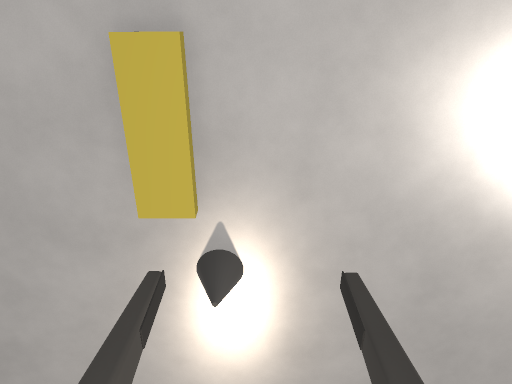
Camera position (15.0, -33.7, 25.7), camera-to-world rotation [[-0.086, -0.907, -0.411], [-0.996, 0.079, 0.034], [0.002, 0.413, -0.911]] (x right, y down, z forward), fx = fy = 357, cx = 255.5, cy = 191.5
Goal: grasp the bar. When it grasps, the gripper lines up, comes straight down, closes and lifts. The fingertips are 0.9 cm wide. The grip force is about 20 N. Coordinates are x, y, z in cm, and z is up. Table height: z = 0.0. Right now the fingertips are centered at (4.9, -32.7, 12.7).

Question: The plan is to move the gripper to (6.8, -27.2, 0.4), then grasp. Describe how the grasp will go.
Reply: It's held firmly, and lifts cleanly.
